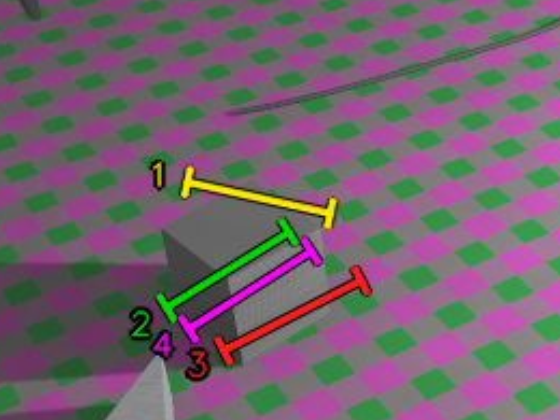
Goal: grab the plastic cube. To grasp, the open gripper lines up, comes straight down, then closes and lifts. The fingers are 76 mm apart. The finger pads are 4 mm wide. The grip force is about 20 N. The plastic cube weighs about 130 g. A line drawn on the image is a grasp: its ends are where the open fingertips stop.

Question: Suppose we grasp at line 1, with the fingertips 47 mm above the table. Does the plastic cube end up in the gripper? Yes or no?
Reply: No
